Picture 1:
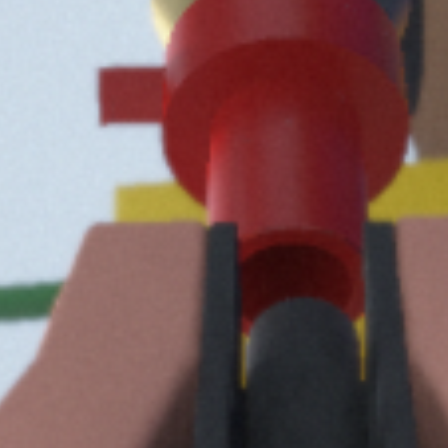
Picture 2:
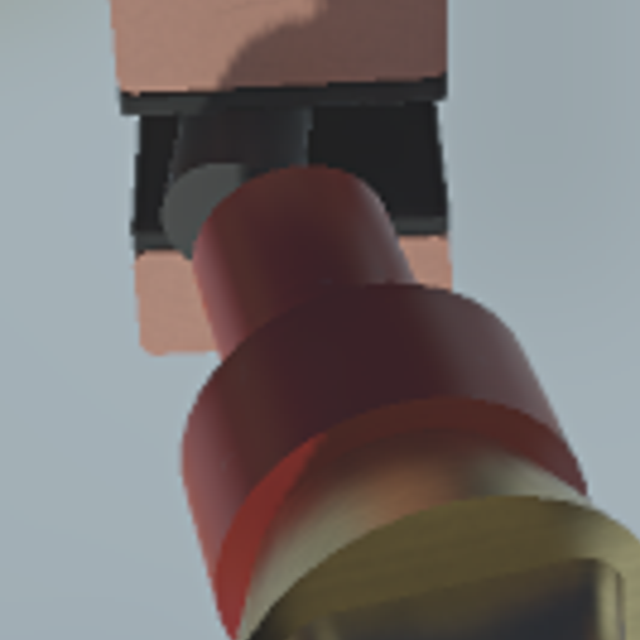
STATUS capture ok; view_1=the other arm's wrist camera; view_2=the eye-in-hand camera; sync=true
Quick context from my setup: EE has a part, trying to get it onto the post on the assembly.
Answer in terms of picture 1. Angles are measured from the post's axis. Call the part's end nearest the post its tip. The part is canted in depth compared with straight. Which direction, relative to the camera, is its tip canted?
Away from the camera
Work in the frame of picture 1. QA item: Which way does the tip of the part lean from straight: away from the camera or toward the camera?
The tip leans 17° away from the camera.
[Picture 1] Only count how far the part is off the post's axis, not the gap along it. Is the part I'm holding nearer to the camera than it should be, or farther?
It's nearer than it should be.
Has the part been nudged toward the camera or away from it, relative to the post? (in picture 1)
Toward it
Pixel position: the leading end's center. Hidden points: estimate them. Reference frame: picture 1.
[291, 288]
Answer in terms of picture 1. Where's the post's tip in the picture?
[303, 348]
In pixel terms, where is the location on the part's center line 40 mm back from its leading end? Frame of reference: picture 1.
[281, 13]
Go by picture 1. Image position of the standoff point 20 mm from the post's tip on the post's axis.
[301, 246]
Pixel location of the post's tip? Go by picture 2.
[229, 218]
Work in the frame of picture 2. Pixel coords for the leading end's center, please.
[291, 247]
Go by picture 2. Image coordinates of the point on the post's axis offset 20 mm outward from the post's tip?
[197, 403]
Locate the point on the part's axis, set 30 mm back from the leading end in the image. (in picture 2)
[401, 538]
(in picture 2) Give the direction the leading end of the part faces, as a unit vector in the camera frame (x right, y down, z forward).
[-0.30, -0.46, 0.84]
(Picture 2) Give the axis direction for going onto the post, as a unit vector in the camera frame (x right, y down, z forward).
[0.00, -0.47, 0.88]
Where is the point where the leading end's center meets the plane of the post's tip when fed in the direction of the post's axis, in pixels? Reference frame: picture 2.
[293, 229]
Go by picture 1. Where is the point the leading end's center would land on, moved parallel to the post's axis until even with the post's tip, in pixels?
[291, 300]
